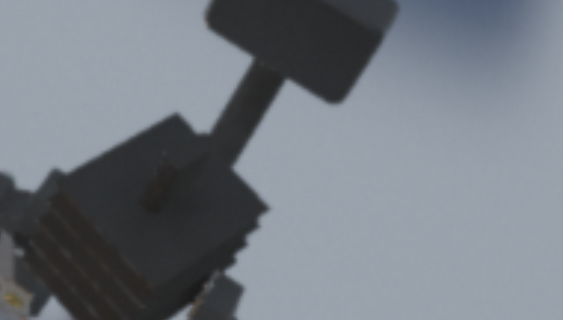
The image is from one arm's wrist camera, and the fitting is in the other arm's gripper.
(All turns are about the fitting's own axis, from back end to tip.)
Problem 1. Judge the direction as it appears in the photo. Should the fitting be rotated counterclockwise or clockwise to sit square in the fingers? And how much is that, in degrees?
Counterclockwise, 18 deg
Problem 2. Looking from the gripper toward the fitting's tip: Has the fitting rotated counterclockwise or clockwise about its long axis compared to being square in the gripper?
Counterclockwise
